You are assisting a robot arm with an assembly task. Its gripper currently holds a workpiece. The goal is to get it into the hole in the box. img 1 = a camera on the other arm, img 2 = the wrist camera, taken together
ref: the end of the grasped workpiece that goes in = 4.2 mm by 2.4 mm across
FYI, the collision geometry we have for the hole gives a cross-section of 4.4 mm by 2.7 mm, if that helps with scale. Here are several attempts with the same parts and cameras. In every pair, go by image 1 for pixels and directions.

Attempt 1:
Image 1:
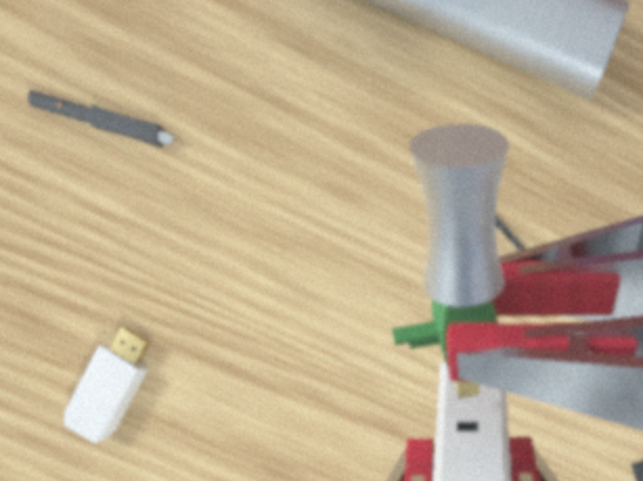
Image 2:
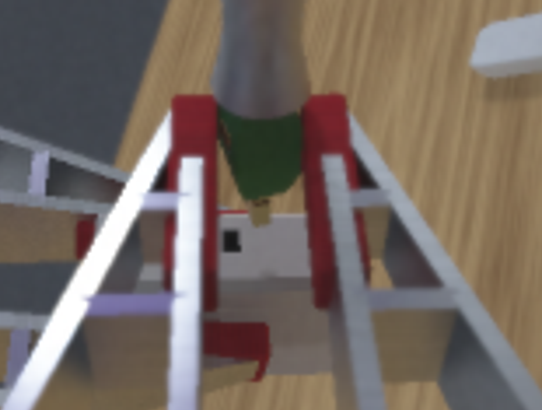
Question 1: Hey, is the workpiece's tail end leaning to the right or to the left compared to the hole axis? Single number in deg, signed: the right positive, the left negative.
-2
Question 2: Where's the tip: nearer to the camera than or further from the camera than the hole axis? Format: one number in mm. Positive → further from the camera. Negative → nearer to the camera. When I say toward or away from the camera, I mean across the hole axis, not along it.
3.8
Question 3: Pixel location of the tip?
(467, 393)
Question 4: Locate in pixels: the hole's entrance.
(467, 426)
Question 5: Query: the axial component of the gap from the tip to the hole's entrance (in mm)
5.3 mm

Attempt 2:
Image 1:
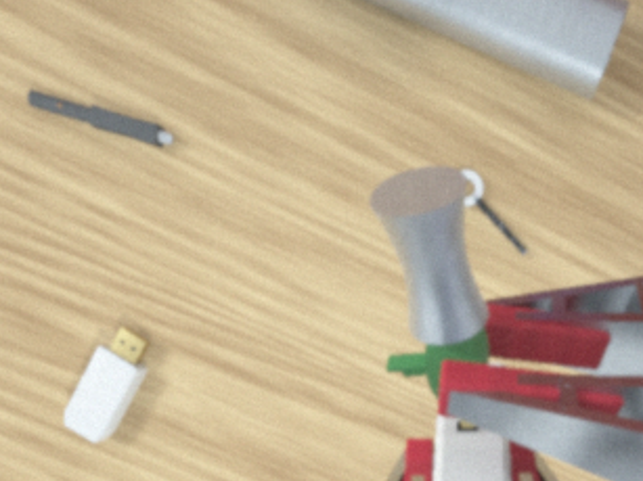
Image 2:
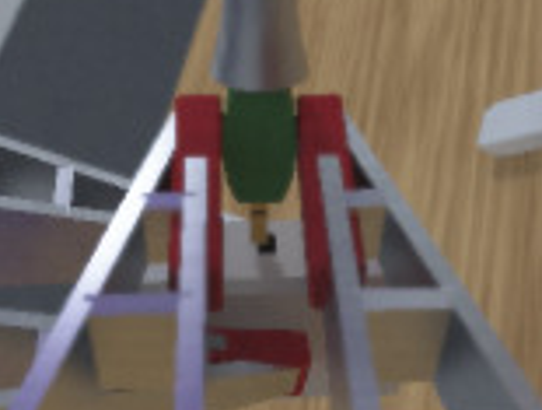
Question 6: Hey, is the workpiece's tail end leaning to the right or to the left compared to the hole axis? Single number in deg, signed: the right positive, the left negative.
-10
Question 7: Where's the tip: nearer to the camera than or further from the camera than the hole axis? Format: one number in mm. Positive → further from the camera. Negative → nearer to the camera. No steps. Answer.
-1.1
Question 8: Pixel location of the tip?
(473, 422)
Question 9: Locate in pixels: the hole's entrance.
(467, 426)
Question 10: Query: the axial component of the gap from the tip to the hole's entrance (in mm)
2.4 mm

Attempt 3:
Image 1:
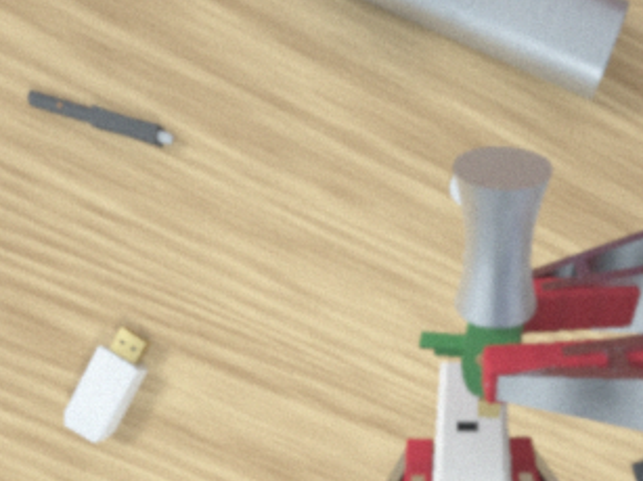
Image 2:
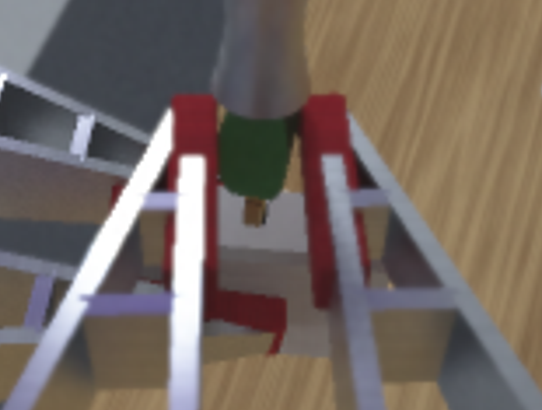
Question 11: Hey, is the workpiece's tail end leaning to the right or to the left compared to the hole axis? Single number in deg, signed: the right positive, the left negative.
0
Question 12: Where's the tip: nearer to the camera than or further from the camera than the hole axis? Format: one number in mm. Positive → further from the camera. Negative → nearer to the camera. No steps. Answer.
-0.1
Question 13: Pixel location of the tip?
(489, 413)
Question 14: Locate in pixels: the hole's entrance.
(467, 426)
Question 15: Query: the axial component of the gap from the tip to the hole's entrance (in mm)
4.0 mm

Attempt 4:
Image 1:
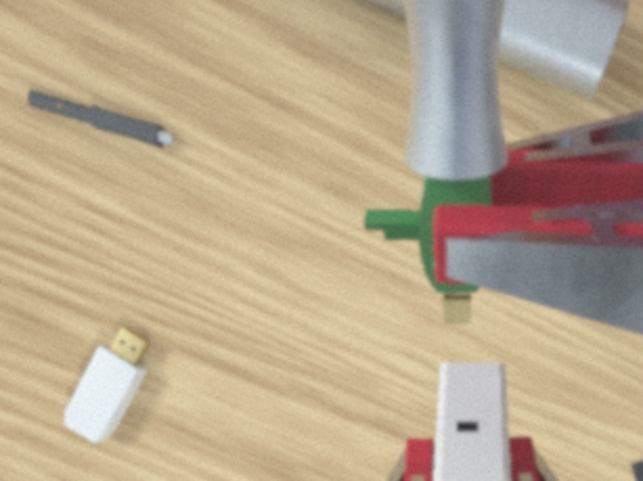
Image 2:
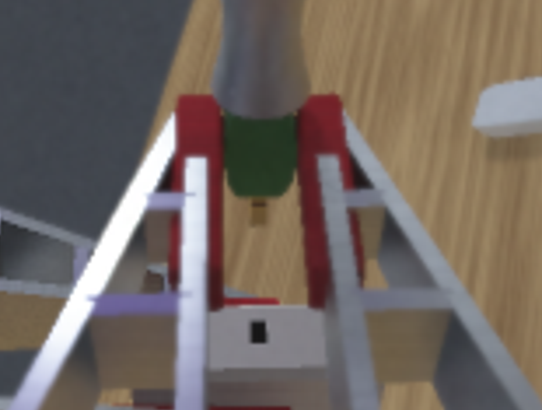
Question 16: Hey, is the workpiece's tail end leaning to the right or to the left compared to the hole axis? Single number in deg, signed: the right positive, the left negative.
0
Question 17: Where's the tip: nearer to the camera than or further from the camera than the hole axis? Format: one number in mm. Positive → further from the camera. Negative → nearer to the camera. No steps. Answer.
-0.4
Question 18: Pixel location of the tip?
(457, 319)
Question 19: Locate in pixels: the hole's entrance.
(467, 426)
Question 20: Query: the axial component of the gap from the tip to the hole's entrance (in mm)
25.8 mm

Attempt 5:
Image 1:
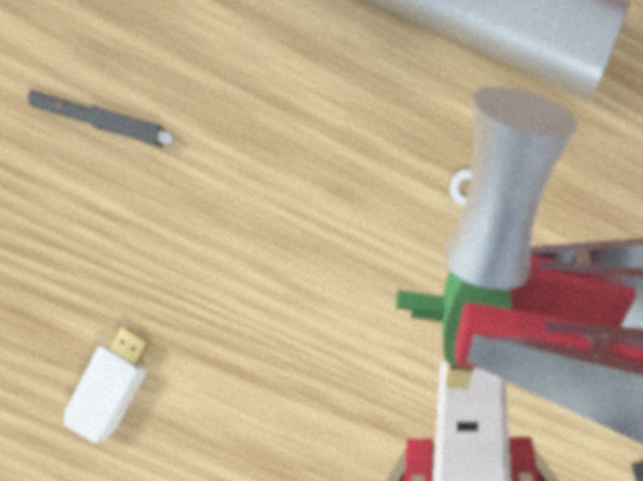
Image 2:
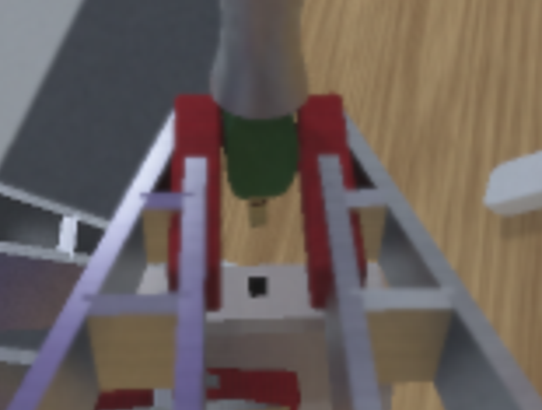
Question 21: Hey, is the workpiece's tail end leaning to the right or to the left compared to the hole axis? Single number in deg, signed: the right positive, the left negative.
11
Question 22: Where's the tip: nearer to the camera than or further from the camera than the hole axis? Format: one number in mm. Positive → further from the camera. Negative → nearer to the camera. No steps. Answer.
0.0
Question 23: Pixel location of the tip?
(456, 384)
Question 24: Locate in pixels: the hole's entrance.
(467, 426)
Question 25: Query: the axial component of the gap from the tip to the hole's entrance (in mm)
11.3 mm
